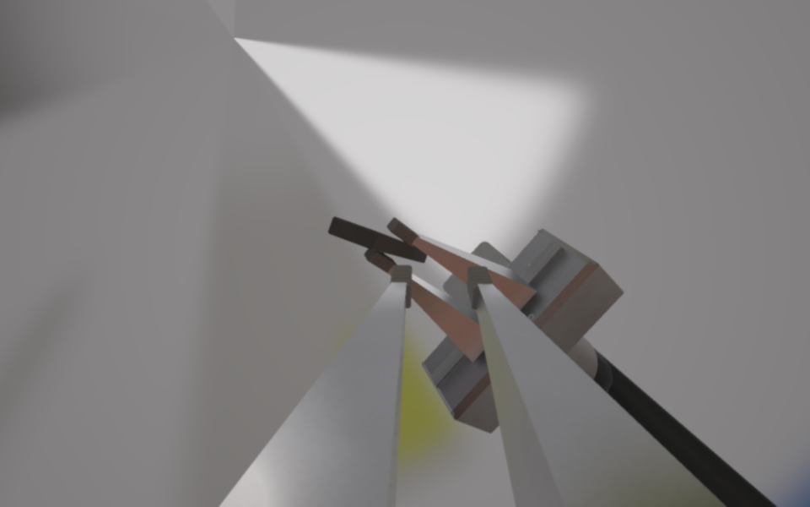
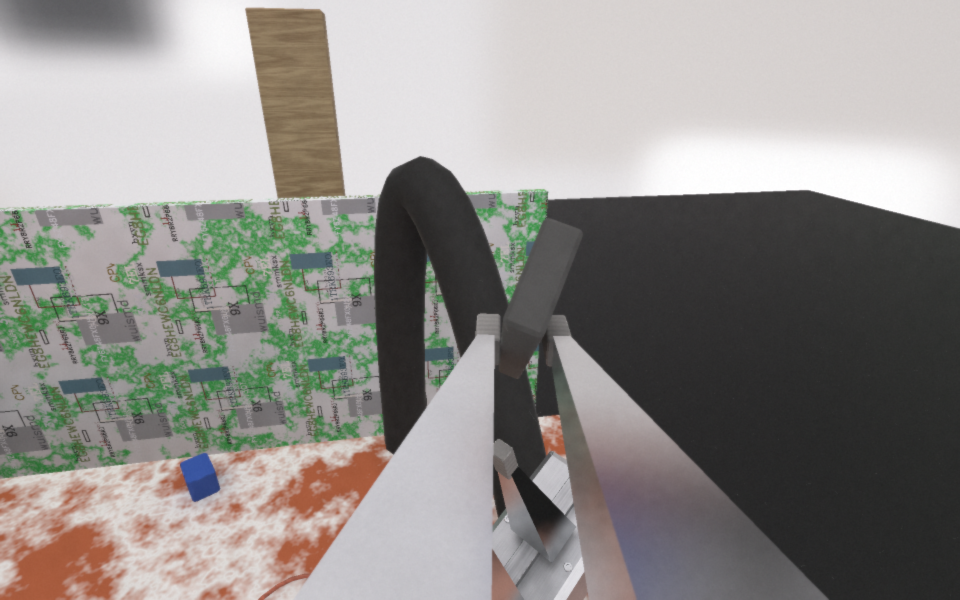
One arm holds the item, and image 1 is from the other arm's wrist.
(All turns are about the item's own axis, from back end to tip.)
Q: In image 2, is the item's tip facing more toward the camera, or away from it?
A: away
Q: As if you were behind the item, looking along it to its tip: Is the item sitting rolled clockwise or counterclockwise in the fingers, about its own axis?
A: clockwise
